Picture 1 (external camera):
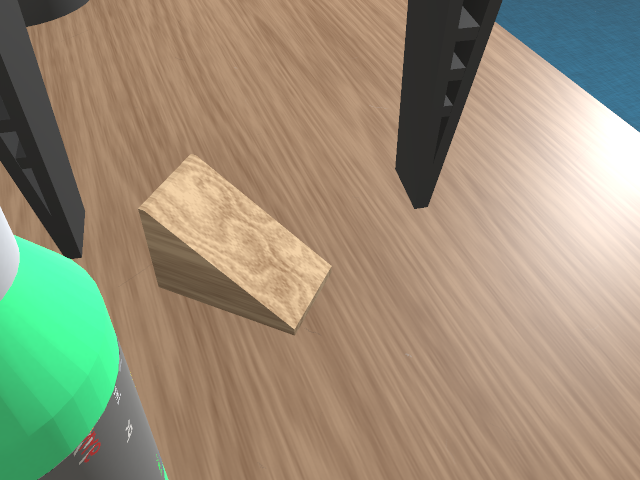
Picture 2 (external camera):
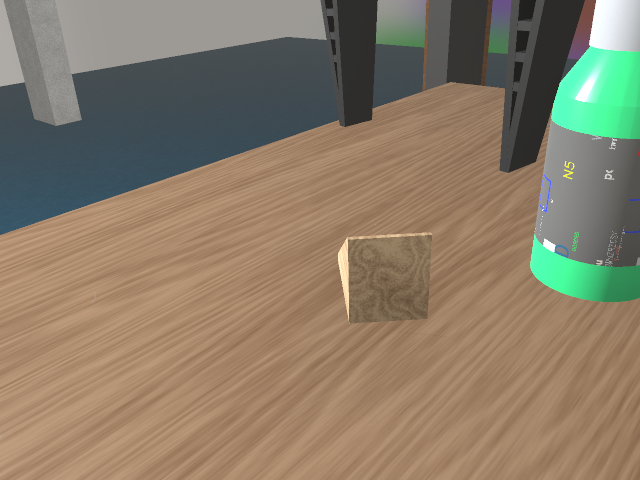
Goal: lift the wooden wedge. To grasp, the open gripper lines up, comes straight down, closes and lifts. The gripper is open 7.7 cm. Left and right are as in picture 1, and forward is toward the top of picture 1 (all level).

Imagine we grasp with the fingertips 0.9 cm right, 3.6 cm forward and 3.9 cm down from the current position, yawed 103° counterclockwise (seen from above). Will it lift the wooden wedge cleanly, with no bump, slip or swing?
No.
